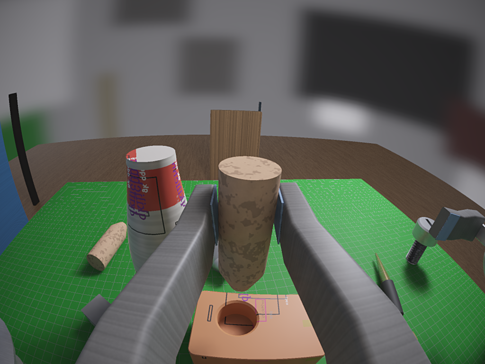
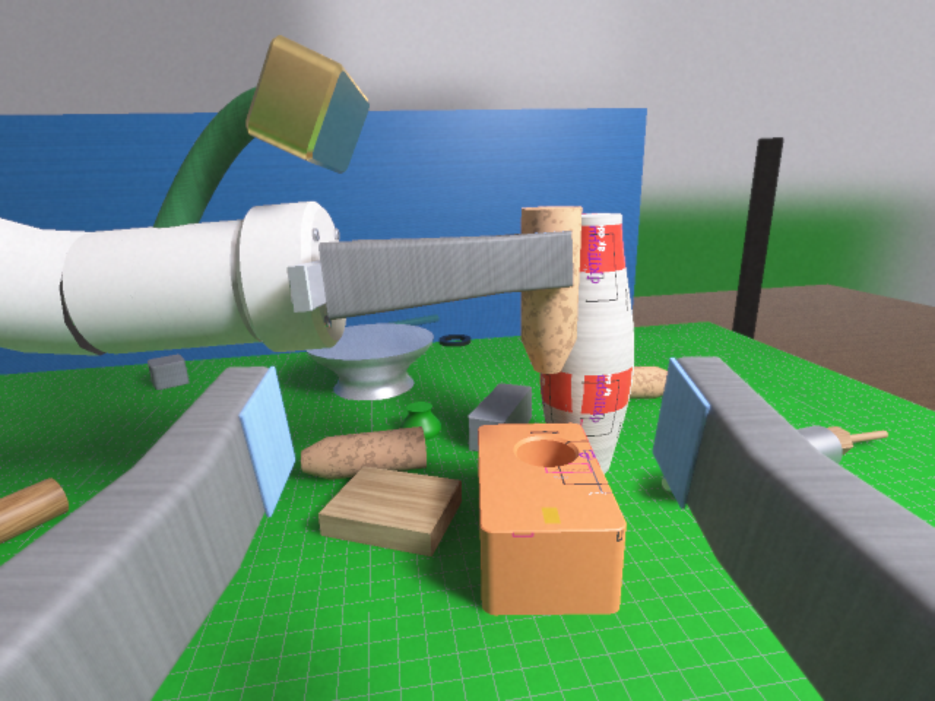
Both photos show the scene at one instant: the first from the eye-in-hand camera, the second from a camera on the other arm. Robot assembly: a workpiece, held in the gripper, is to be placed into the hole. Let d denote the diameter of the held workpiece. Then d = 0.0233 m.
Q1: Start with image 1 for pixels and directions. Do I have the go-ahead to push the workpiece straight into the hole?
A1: Yes. It's lined up and straight, so guide it straight in.
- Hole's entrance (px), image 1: (237, 317)
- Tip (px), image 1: (240, 283)
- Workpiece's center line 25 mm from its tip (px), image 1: (243, 250)
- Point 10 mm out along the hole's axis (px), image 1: (237, 310)
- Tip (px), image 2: (547, 369)
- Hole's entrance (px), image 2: (546, 450)
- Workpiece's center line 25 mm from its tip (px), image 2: (548, 312)
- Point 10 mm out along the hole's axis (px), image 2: (546, 430)
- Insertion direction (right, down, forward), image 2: [0.03, 0.95, 0.31]
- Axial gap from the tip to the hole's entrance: 39.1 mm
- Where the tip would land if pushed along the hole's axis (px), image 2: (545, 450)
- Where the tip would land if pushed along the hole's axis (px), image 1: (237, 317)
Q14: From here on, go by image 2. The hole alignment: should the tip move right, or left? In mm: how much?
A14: 0.1 mm right
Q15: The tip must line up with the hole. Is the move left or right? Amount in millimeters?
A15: 0.1 mm right
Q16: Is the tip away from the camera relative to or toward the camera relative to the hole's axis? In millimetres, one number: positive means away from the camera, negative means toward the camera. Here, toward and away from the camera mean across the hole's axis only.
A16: -0.1
